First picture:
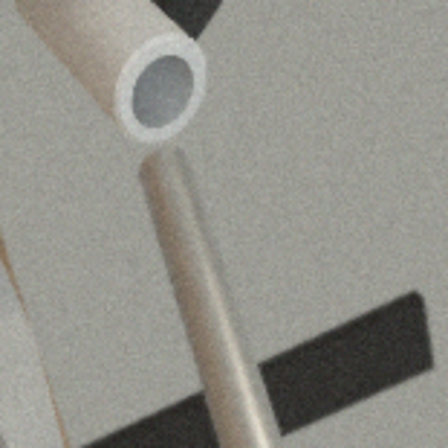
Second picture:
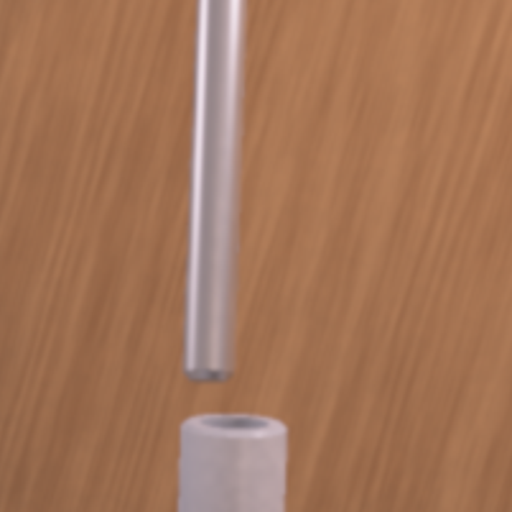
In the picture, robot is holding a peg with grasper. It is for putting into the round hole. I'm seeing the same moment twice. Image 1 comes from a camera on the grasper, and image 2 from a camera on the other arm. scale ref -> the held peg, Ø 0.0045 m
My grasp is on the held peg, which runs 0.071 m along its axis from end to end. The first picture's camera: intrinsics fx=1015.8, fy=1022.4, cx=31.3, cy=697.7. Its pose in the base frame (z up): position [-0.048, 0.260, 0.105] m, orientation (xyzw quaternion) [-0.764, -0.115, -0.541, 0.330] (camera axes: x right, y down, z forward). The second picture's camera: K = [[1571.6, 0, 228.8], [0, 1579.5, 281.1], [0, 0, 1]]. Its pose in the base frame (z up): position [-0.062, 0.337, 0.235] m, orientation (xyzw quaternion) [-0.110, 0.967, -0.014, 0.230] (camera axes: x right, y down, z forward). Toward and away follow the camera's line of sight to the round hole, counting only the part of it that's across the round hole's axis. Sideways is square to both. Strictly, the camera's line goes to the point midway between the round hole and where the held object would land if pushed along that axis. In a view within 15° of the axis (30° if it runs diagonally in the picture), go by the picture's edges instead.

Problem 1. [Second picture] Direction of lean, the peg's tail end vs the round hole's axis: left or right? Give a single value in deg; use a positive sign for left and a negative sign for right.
0
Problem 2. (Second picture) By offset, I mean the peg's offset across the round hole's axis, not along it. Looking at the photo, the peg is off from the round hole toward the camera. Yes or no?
No
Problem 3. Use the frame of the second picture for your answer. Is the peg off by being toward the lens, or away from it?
Away from the lens, 4.0 mm.
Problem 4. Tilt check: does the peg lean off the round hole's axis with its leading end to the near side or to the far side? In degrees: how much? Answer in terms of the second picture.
near side, 16°
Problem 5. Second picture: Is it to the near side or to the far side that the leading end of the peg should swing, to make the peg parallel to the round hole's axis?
far side
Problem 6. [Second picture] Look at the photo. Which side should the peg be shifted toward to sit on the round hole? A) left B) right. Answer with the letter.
B
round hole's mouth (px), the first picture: [162, 92]
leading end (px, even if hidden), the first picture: [162, 164]
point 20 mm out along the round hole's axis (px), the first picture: [276, 210]
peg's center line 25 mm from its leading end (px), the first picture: [234, 390]
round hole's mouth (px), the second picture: [234, 422]
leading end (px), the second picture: [208, 380]
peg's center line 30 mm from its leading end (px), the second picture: [220, 44]
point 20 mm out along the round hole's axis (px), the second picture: [243, 179]
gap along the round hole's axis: 2.8 mm
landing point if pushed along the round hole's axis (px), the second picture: [207, 413]
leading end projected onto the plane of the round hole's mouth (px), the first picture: [148, 149]
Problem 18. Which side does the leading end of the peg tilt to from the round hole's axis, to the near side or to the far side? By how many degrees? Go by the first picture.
near side, 1°
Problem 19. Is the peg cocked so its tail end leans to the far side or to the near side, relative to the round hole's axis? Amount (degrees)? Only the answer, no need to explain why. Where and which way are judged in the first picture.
far side, 1°
